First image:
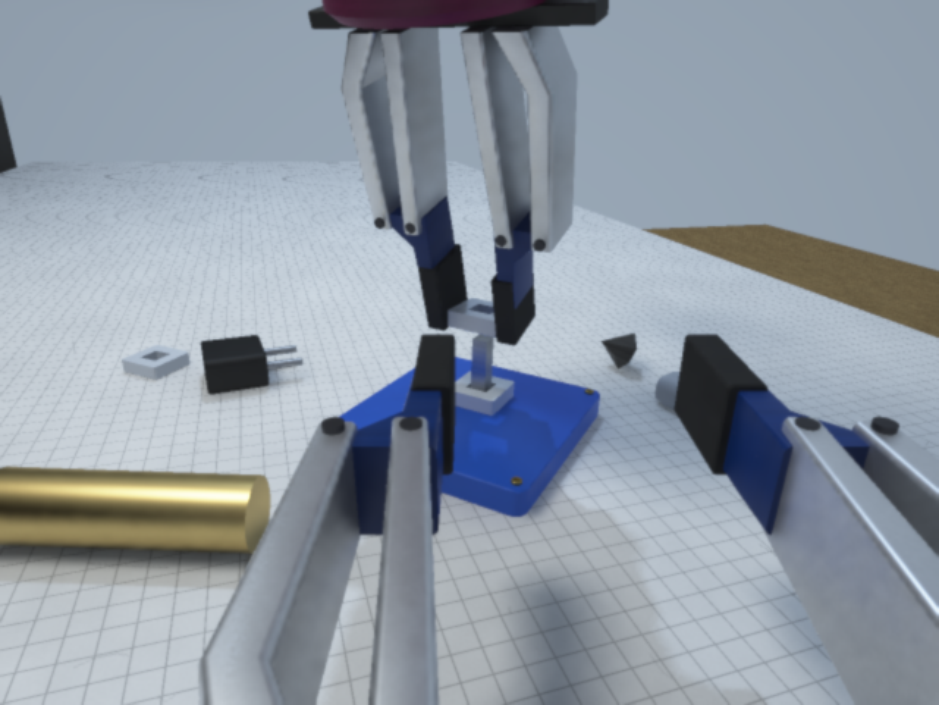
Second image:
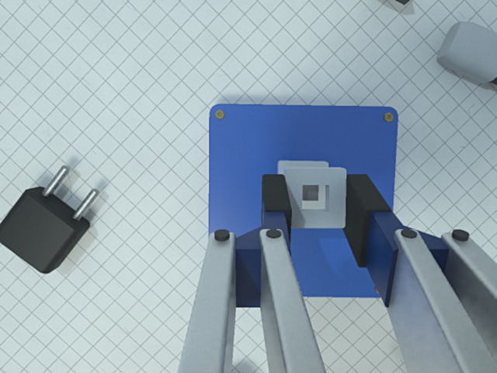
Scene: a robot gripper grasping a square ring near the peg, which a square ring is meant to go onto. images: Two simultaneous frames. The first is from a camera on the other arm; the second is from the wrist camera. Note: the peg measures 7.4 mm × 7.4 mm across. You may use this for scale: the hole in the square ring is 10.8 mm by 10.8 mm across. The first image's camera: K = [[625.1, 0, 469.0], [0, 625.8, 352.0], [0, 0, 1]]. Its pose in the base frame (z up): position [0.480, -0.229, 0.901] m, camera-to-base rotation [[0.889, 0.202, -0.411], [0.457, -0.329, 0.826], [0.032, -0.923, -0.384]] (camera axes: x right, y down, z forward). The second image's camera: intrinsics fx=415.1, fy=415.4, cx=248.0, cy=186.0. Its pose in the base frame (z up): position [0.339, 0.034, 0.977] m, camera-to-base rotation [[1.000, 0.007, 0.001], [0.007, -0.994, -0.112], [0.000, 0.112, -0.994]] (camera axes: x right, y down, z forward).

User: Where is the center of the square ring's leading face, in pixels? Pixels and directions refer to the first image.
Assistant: [482, 324]

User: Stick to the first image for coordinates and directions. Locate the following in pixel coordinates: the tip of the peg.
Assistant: [483, 337]

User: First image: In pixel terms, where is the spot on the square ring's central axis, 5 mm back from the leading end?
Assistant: [483, 314]

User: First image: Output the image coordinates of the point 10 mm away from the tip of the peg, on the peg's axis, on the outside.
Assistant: [484, 317]

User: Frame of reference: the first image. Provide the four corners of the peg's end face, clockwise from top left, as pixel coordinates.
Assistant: [472, 338], [479, 333], [493, 337], [486, 342]

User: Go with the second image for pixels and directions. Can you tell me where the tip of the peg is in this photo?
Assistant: [310, 192]

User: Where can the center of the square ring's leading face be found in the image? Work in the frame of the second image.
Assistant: [312, 196]

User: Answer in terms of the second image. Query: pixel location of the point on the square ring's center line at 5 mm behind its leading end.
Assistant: [314, 197]

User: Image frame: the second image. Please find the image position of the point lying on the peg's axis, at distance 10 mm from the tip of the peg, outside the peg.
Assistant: [313, 195]

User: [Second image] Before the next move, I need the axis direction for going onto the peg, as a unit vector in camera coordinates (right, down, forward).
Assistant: [0.00, -0.11, 0.99]

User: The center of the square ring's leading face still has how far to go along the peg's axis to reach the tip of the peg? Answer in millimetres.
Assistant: 6.6 mm

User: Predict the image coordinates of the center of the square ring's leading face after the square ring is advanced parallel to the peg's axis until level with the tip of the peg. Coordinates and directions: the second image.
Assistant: [310, 194]

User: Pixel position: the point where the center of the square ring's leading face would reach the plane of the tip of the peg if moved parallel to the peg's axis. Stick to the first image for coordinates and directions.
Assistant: [482, 338]

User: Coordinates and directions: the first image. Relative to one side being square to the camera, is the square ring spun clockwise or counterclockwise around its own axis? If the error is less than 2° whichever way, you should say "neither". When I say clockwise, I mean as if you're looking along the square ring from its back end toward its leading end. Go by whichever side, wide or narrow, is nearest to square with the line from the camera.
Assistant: clockwise

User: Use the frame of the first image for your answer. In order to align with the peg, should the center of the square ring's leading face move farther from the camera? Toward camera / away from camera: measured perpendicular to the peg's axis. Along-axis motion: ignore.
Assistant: yes
